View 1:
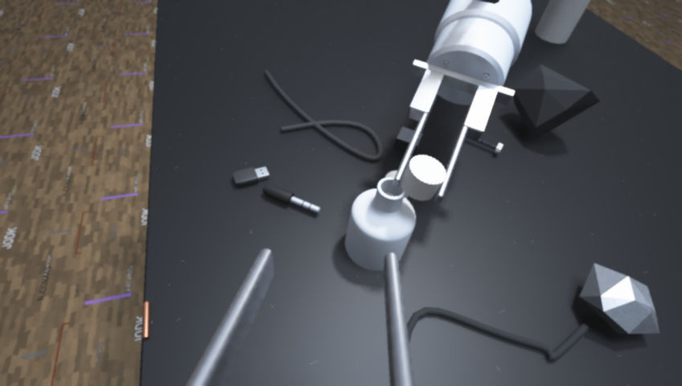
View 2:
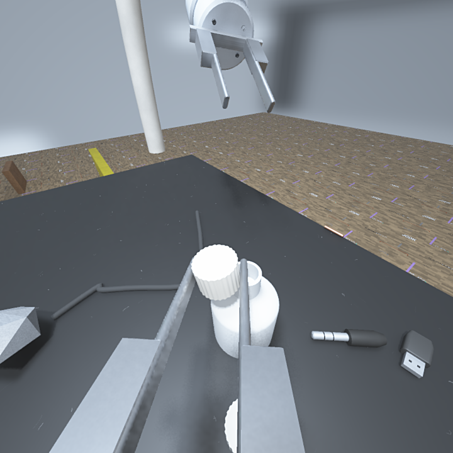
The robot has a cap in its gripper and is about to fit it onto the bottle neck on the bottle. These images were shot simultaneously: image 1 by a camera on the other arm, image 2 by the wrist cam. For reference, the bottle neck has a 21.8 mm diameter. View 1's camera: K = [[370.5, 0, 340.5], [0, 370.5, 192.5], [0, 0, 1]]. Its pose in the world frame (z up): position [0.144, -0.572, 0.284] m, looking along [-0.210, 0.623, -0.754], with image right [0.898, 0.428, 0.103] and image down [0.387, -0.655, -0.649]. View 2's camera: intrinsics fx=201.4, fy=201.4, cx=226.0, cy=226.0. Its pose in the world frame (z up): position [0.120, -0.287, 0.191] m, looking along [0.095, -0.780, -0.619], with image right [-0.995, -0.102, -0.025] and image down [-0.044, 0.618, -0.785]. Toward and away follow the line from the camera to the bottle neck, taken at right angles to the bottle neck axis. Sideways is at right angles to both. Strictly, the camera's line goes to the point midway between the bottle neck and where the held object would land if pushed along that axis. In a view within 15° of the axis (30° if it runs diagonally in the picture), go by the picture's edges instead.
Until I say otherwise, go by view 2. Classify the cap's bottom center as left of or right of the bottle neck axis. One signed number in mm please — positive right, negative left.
-18
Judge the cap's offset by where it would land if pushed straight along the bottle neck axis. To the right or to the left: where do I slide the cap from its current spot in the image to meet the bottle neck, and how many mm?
To the right, 18 mm
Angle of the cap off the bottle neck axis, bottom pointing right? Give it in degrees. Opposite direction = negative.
7
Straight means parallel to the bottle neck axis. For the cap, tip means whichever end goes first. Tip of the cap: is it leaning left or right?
Right.
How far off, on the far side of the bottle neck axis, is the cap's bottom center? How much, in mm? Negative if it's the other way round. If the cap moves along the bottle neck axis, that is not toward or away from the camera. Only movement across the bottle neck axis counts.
-9
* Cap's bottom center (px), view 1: (417,186)
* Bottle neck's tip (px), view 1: (391,187)
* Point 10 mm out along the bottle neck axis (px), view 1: (394,178)
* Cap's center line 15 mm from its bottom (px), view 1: (425,173)
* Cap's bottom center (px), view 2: (219,281)
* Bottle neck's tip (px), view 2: (246,272)
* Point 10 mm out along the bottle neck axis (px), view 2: (246,262)
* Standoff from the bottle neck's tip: 2 mm
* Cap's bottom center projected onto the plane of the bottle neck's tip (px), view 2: (219,282)
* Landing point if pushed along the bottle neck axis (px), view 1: (417,187)
